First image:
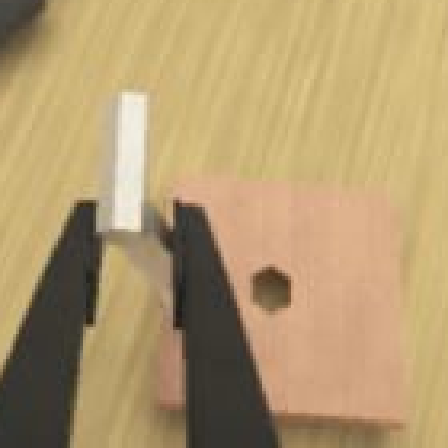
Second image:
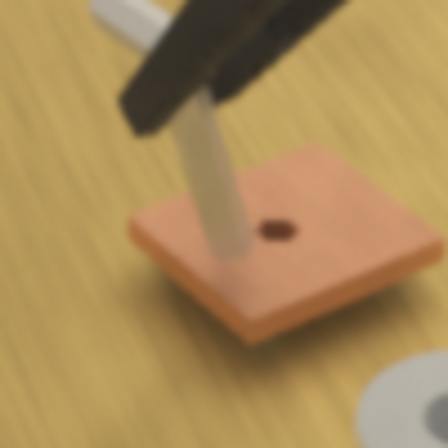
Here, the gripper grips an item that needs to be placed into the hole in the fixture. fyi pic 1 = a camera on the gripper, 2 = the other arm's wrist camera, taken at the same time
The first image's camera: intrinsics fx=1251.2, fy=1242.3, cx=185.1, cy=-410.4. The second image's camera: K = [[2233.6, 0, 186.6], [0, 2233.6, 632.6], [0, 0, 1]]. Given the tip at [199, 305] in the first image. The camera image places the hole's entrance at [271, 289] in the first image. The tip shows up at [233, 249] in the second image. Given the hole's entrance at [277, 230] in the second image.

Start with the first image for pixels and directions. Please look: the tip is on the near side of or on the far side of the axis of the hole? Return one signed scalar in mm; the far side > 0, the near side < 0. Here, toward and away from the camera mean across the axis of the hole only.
-5
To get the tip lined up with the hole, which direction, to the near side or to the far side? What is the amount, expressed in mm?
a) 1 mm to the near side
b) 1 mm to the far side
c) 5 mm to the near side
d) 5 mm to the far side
d
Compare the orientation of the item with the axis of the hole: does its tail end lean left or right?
left
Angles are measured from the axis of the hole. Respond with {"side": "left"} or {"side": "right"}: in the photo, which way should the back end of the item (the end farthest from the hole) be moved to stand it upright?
{"side": "right"}
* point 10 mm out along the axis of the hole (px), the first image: [279, 261]
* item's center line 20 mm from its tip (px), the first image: [152, 246]
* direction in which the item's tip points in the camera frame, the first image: [0.25, 0.70, 0.67]
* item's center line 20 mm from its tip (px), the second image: [192, 123]
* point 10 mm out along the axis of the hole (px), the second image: [279, 158]
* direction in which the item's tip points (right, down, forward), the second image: [0.24, 0.55, 0.80]
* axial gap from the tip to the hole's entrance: 3 mm
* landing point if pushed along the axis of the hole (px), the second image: [233, 267]
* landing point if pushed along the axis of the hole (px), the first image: [197, 312]
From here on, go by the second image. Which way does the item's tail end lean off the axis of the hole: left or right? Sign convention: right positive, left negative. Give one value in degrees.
-13.3
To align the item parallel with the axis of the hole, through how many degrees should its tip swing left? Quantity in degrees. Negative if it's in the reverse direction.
13.3
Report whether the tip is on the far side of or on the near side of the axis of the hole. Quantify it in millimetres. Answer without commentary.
8 mm to the near side
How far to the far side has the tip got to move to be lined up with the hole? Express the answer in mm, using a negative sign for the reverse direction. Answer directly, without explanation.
8
